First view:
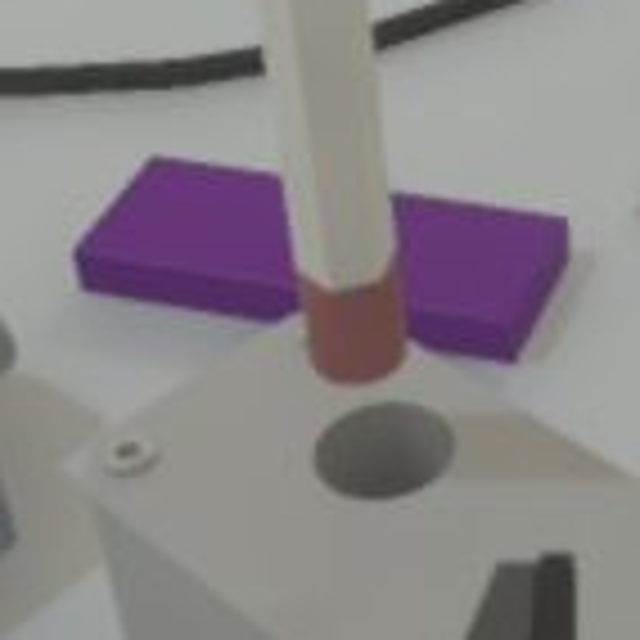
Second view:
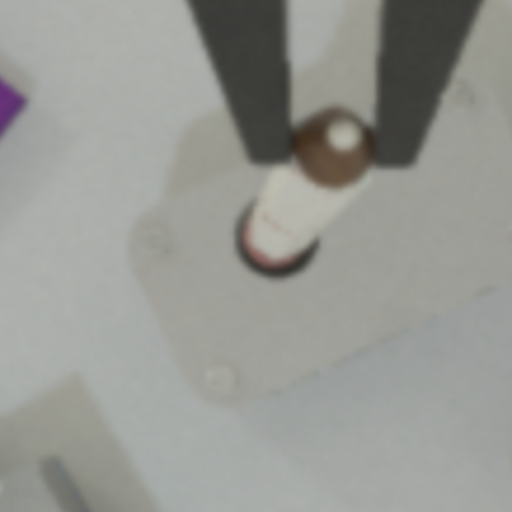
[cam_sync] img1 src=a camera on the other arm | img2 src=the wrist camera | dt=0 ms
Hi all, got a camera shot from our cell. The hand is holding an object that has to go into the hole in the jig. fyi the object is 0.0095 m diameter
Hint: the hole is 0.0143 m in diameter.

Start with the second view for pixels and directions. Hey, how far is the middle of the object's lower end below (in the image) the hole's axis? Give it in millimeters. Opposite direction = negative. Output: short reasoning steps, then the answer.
Bottom at [274, 236], hole at [276, 236]
Gap along the axis ≈ 12.3 mm
Pushed straight in, it lands at [276, 242]
Its miss has a component of 6.5 px toward the bottom of the picture
Scale that way ≈ 6.03 px/mm
Offset = 6.5 / 6.03 = 1.1 mm
Answer: 1.1

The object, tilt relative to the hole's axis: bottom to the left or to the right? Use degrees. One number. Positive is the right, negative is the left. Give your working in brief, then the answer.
Bottom at [274, 236]
50 mm back along its center line: [293, 208]
If it were straight, that would be at [263, 207]
The difference has a component of 30.1 px to the right
At about 7.51 px/mm, that's 30.1 / 7.51 = 4.0 mm
Its upper end leans asin(4.0 / 50) = 5° that way, so its bottom points to the left
Answer: -5
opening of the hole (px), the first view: [384, 449]
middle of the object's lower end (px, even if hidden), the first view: [359, 358]
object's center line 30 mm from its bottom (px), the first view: [327, 115]
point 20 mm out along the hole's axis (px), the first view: [361, 293]
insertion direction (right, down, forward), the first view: [0.04, 0.84, 0.55]
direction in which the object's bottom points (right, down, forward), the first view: [0.01, 0.79, 0.61]
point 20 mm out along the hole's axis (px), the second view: [273, 226]
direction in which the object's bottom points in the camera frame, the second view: [-0.13, 0.00, 0.99]
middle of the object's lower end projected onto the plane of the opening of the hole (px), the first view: [373, 452]

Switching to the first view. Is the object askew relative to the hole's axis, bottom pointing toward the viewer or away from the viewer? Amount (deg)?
away, 5 deg

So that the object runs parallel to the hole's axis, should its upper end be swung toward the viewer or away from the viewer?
away
